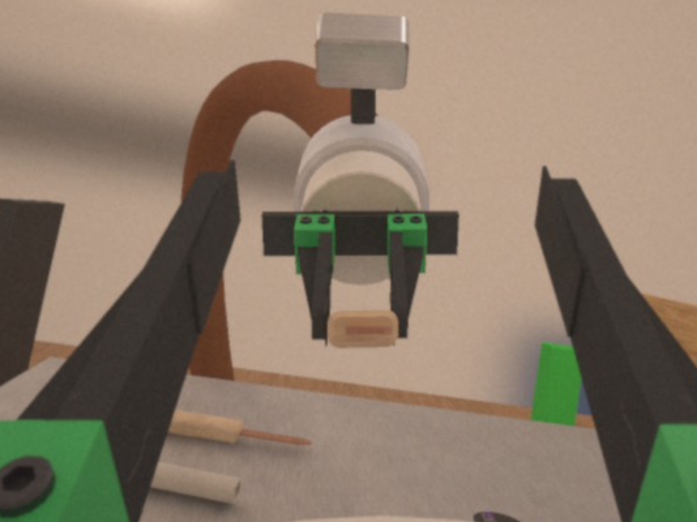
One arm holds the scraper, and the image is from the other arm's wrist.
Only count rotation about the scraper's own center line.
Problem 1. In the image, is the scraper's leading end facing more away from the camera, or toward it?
toward
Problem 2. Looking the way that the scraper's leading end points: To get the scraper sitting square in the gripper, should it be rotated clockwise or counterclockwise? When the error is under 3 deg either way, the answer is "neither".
neither
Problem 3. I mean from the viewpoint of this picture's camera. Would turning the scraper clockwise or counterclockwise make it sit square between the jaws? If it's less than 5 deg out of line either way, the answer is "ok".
ok
